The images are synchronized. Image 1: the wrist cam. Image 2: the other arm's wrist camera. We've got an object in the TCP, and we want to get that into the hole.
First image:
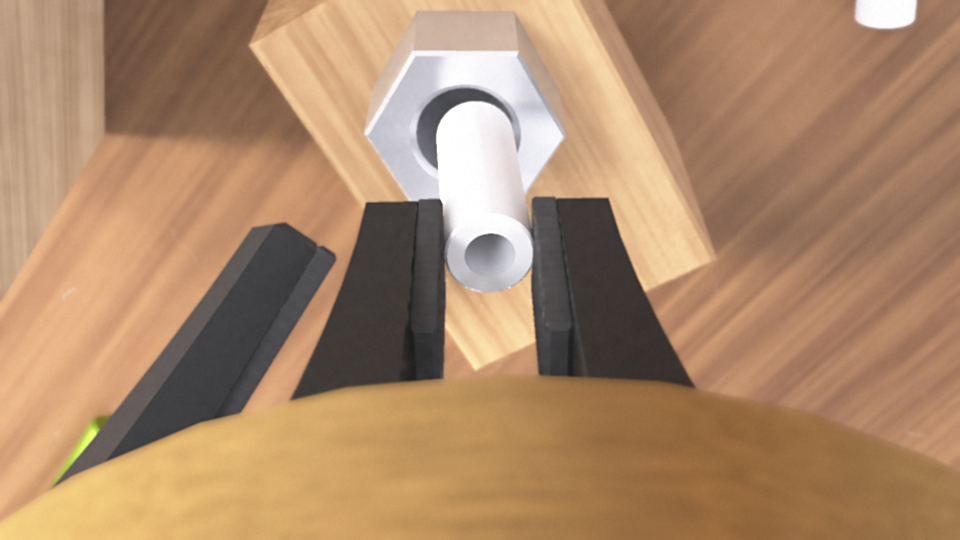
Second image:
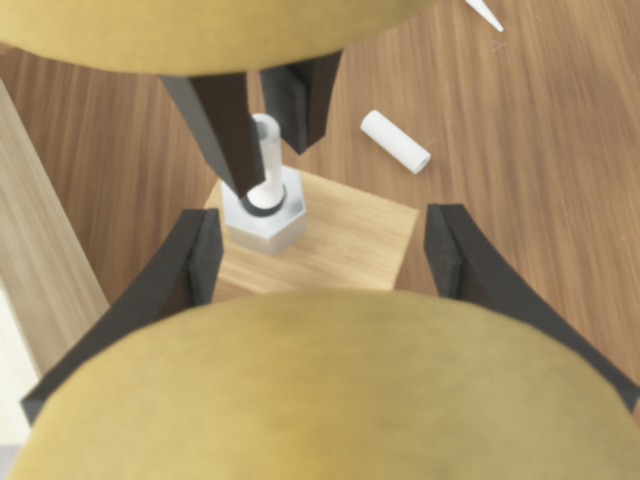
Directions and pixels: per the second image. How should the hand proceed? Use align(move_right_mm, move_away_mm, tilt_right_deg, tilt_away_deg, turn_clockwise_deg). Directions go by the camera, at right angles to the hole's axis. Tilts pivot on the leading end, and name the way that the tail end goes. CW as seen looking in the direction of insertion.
align(-1.0, -0.6, -2, -1, 0)
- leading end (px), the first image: (475, 137)
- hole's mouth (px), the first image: (465, 136)
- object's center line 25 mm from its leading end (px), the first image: (488, 246)
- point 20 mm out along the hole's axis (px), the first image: (465, 220)
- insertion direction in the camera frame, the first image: [-0.01, -0.52, 0.86]
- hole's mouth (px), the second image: (262, 195)
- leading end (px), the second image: (265, 192)
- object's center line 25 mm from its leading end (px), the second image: (259, 135)
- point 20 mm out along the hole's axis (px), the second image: (253, 154)
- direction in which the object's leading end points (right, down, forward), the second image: [-0.04, 0.40, 0.92]
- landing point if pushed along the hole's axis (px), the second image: (265, 193)
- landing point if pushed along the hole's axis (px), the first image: (475, 135)
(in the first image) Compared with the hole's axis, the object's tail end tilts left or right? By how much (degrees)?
right, 3°
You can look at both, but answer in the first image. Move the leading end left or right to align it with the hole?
left
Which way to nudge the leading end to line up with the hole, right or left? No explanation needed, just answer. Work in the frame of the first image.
left
